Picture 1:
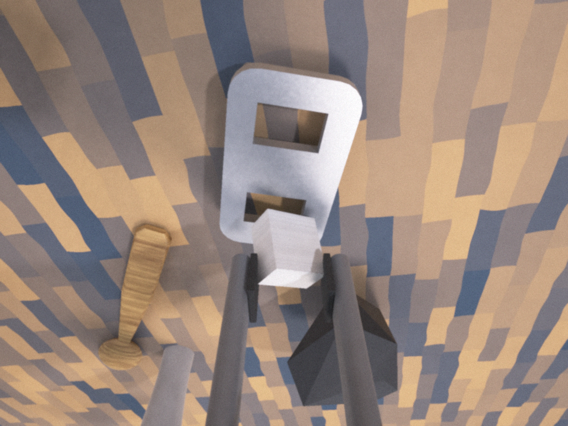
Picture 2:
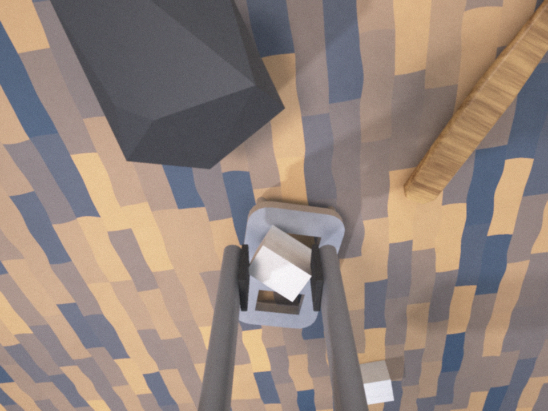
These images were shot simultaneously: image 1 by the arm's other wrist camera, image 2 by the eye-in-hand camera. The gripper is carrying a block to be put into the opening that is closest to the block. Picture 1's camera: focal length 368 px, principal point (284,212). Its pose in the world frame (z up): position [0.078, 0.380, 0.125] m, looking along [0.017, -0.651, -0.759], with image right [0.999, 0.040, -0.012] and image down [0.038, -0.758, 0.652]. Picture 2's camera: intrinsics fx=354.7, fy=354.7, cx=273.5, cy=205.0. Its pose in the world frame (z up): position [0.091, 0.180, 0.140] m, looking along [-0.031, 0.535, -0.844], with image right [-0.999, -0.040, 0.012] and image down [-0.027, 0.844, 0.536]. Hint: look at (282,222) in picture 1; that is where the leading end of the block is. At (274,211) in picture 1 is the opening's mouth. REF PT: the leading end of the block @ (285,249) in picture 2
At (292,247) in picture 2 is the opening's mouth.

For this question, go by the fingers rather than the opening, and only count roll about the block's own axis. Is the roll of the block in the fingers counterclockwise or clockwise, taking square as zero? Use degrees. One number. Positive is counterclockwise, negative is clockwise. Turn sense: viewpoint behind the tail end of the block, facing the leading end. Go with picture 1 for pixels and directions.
-31
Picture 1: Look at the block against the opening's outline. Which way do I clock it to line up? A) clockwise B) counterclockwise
B
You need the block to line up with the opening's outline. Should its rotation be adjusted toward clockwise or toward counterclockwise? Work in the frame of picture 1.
It should be adjusted toward counterclockwise.
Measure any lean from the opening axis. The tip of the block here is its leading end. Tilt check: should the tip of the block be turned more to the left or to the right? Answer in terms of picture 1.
right
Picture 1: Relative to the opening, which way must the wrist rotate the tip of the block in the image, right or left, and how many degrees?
Right, 10 degrees
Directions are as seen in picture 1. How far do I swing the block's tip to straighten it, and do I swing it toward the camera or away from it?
17°, away from the camera
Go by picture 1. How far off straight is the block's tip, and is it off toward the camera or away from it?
17°, toward the camera
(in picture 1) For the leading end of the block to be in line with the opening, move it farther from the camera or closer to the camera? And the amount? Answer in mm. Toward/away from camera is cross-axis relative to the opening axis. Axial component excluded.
Closer, 2 mm
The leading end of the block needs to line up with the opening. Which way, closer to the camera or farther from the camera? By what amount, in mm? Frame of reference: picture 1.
Closer, 2 mm
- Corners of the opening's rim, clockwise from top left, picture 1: (246,192), (306,200), (299,228), (243,221)
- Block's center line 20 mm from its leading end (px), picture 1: (290,268)
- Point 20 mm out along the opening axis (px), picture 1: (272,246)
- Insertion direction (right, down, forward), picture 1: [0.01, -0.65, 0.76]
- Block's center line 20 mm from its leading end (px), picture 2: (279,269)
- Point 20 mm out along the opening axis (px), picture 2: (295,278)
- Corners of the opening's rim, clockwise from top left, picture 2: (270,231), (321,237), (314,262), (265,257)
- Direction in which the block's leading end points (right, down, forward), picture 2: [0.15, -0.26, 0.95]
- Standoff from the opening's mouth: 4 mm
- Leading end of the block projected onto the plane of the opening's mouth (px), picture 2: (285,243)
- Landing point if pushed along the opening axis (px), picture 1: (283,215)
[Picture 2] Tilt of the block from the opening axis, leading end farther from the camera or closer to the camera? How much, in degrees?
Farther, 18 degrees
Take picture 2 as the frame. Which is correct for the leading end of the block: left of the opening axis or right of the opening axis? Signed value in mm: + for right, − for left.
-3
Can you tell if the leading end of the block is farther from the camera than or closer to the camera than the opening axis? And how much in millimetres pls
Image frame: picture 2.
Closer, 3 mm
